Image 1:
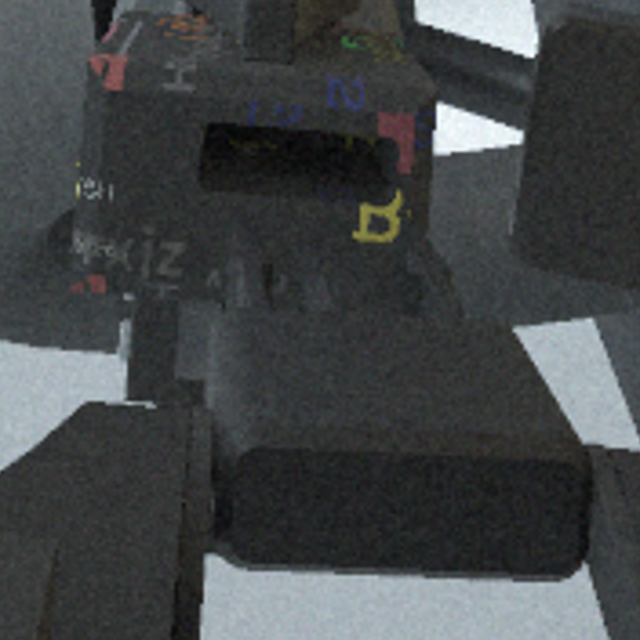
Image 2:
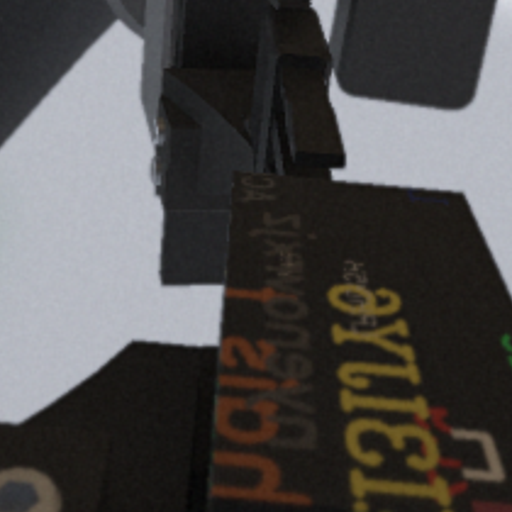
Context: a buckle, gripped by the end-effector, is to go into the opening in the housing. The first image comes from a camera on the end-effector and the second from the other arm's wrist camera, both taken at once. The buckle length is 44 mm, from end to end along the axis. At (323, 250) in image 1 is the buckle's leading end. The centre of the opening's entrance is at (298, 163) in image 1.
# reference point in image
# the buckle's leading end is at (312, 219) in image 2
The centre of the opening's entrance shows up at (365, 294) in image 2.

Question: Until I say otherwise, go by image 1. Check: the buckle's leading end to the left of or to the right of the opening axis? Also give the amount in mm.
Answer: right, 1.9 mm
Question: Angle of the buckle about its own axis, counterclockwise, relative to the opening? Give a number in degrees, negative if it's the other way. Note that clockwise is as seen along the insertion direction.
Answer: 1.0
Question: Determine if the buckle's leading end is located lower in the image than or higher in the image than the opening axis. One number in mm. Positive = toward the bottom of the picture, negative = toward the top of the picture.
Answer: 5.4
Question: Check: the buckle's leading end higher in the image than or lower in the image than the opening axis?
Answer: lower
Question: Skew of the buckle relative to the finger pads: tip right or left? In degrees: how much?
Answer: left, 3.7 deg
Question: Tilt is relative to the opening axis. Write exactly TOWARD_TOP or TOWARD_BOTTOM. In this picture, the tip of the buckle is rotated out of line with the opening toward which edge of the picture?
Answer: TOWARD_TOP
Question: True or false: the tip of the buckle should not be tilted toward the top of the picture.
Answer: True
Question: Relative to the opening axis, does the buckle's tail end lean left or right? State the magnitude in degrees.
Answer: right, 3.4 deg
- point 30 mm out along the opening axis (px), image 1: (311, 251)
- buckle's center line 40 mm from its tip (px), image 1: (395, 474)
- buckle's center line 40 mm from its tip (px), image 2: (285, 80)
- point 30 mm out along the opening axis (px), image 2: (341, 170)
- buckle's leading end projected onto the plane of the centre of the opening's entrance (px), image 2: (317, 269)
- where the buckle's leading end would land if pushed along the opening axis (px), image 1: (318, 219)
